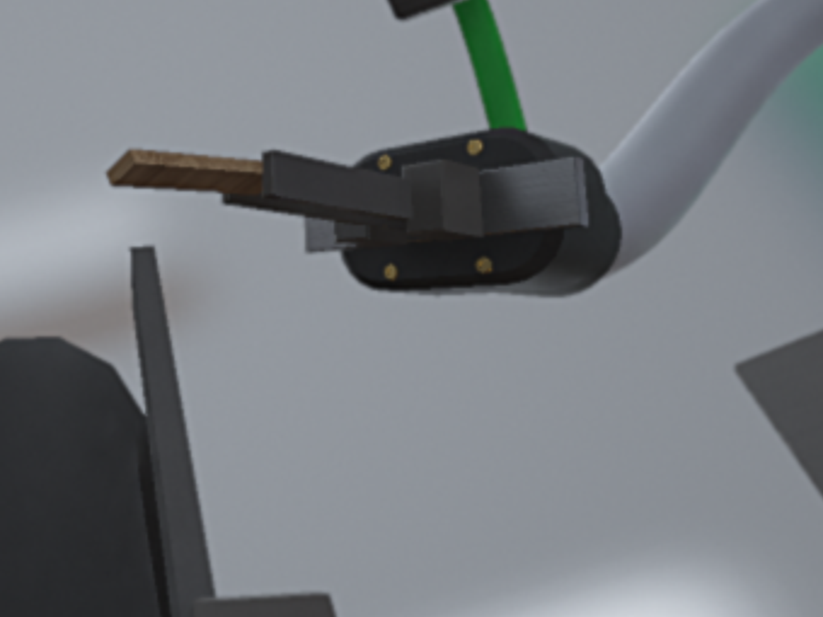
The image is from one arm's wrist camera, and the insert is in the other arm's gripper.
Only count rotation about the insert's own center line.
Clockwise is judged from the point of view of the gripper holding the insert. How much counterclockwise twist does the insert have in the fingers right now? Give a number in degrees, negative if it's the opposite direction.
-25

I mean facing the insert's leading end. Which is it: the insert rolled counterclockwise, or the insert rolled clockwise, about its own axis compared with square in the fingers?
Counterclockwise
